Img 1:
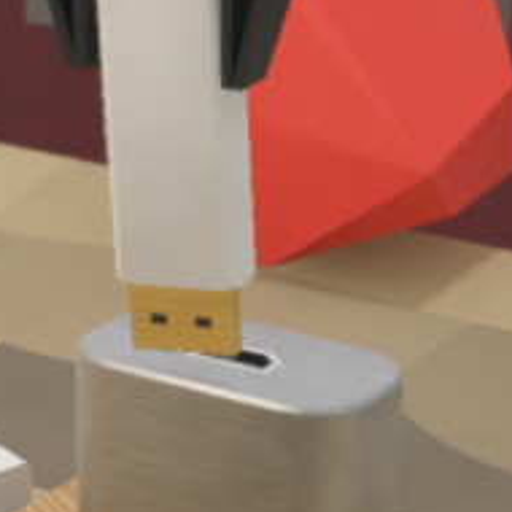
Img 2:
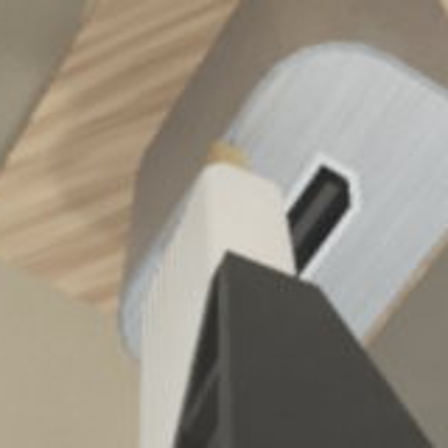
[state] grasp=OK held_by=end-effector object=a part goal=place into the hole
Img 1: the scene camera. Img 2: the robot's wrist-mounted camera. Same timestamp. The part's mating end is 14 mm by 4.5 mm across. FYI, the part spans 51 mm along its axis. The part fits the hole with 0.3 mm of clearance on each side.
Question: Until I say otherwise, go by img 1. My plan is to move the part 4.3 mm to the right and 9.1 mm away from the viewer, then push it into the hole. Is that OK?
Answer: Not yet. Swing the part's tail end 5° to the right and 3° toward the viewer, pivoting on its tip. Twist it 8° clockwise, as seen from its tail end. Then make that move, and slide it straight in.
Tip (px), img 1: [190, 347]
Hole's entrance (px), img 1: [224, 352]
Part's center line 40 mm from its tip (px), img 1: [171, 31]
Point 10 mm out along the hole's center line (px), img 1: [226, 280]
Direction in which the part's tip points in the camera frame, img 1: [0.05, 0.93, 0.35]
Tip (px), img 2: [208, 211]
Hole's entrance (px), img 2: [302, 232]
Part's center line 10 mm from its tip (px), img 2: [211, 256]
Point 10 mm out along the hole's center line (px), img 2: [305, 284]
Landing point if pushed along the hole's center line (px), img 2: [209, 192]
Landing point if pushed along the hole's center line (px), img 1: [189, 377]
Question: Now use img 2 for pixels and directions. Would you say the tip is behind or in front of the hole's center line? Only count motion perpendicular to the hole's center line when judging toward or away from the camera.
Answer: In front
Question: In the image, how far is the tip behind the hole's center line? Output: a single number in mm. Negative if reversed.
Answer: -4.5
